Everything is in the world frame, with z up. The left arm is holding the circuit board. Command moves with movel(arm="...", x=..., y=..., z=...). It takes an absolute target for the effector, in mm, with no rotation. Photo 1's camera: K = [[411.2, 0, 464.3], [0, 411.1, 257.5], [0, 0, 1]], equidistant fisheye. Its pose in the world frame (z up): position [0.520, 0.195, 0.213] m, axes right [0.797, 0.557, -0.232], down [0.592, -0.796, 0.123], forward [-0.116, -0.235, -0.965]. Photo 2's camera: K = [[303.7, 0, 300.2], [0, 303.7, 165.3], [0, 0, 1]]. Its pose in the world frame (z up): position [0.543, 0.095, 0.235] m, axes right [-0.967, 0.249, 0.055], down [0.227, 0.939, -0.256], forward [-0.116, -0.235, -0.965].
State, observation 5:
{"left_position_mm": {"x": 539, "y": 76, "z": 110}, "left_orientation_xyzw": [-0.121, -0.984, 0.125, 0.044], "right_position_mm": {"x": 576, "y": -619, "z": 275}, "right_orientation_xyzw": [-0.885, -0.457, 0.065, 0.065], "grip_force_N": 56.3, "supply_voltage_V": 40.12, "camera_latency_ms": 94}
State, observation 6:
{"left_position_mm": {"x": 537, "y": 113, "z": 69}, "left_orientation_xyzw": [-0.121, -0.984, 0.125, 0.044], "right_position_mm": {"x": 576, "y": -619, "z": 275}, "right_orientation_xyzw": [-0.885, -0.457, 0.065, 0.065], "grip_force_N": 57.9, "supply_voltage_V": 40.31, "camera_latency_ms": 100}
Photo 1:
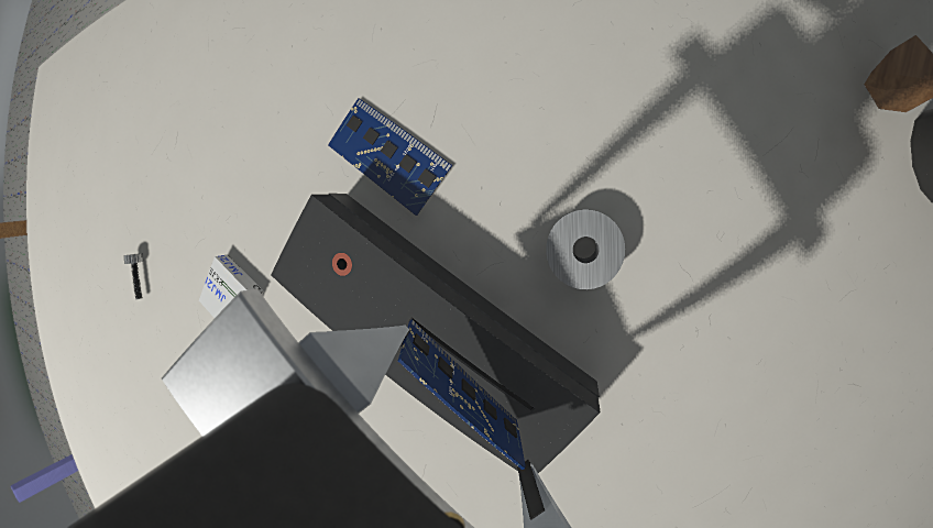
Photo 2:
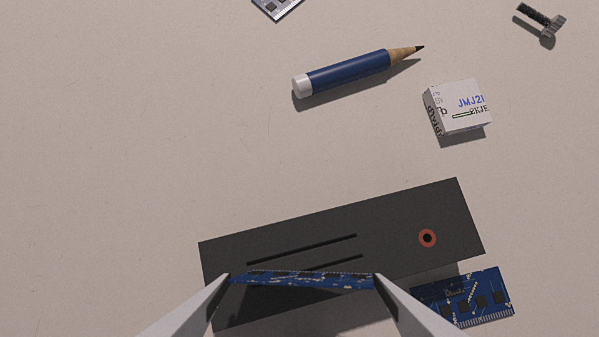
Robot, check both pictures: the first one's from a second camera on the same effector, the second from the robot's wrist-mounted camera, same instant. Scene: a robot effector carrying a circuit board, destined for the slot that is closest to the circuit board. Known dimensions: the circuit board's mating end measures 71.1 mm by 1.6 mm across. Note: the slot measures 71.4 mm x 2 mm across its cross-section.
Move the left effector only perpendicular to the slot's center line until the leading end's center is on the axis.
movel(arm="left", x=537, y=113, z=69)
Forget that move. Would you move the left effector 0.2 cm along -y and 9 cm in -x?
movel(arm="left", x=447, y=111, z=69)
